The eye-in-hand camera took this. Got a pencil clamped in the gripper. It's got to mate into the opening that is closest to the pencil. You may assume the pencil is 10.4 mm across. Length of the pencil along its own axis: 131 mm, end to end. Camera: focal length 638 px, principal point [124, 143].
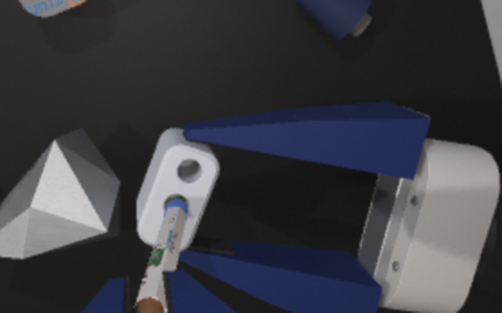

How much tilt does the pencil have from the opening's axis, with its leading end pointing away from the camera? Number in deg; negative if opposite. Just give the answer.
6
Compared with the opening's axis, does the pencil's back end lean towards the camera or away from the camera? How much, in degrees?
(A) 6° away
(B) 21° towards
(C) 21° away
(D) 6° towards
D
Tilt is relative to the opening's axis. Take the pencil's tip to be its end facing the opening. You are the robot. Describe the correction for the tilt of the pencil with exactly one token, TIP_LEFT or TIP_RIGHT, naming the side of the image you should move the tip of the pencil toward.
TIP_LEFT
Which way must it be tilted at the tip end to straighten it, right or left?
left
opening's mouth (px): [176, 206]
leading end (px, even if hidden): [177, 209]
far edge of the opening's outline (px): [179, 217]
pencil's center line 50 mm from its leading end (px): [168, 242]
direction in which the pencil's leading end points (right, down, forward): [0.15, -0.15, 0.98]
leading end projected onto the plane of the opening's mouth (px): [176, 206]
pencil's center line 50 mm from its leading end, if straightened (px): [187, 251]
